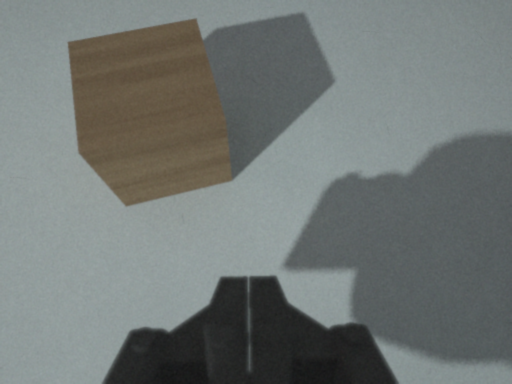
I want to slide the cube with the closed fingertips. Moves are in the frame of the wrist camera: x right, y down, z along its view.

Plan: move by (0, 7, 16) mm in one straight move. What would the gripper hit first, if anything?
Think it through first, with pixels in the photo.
Path of the gripper's tip: (248, 295) to (248, 303)
Height above the table: 37 mm to 19 mm
Nothing is in the way.
Answer: Nothing

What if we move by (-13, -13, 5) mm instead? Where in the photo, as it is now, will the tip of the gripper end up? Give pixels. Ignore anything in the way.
(198, 242)

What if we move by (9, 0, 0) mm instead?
(284, 295)

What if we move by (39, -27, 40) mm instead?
(357, 190)

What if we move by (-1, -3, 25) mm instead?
(246, 262)

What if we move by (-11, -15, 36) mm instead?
(220, 222)

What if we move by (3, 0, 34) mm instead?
(258, 267)
